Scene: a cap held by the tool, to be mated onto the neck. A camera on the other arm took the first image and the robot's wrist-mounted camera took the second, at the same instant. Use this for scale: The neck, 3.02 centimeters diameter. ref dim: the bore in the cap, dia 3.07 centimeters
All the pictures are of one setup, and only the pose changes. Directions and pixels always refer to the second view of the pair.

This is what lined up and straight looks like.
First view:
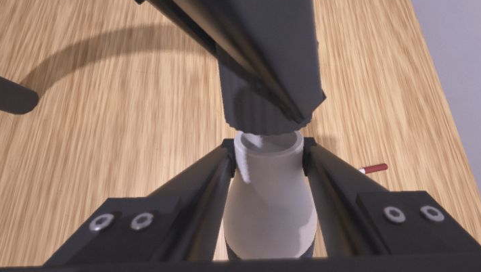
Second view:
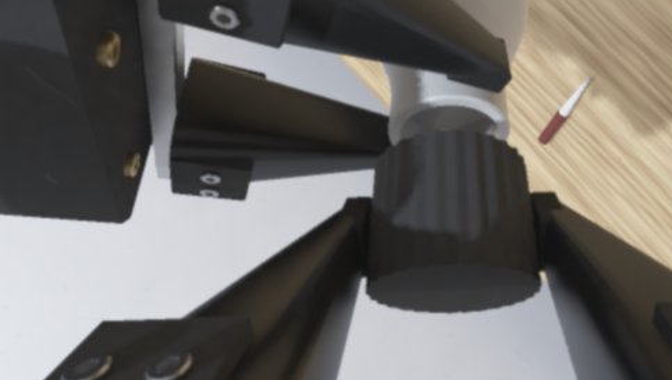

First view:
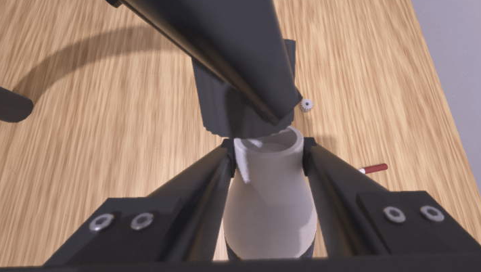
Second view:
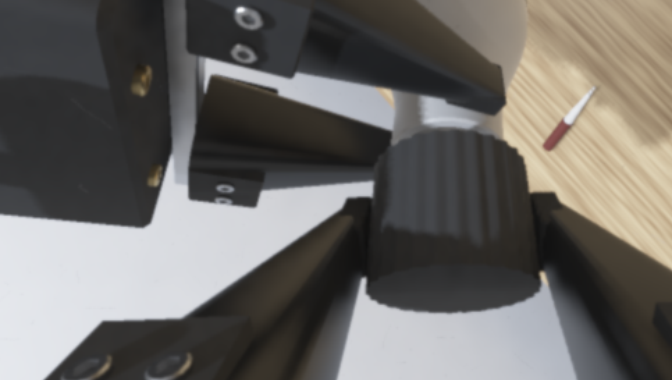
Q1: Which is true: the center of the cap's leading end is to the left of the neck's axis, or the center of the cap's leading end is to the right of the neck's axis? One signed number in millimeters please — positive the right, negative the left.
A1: 0.7
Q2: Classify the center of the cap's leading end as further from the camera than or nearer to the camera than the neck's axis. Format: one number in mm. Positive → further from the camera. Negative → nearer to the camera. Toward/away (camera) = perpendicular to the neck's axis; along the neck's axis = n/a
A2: -8.3
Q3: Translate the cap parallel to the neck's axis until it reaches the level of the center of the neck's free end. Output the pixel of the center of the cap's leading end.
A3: (451,136)
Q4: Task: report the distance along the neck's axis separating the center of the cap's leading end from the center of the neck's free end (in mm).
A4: 11.0 mm

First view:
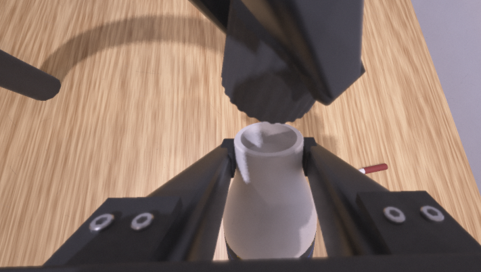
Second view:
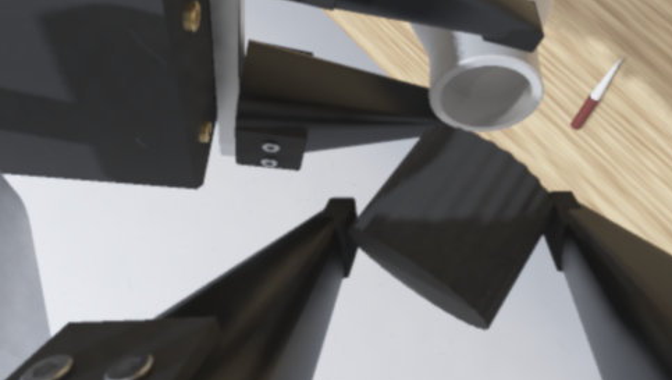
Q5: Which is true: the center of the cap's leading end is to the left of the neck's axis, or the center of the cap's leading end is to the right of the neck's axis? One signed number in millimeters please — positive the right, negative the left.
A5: -2.0
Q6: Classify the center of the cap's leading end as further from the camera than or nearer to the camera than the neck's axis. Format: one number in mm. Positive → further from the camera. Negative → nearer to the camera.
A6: -0.5
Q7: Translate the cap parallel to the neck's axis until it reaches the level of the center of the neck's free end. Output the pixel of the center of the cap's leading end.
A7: (478,98)
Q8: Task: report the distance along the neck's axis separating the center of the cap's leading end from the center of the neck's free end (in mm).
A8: 24.3 mm
